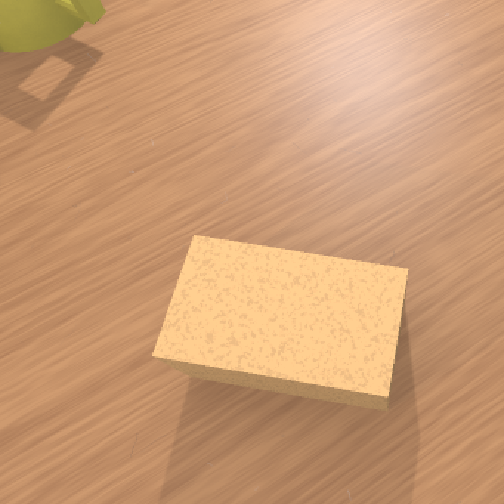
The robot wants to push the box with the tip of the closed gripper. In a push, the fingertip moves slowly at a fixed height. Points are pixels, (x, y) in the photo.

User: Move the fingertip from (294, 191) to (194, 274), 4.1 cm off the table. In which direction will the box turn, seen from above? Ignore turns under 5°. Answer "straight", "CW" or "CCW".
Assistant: CCW
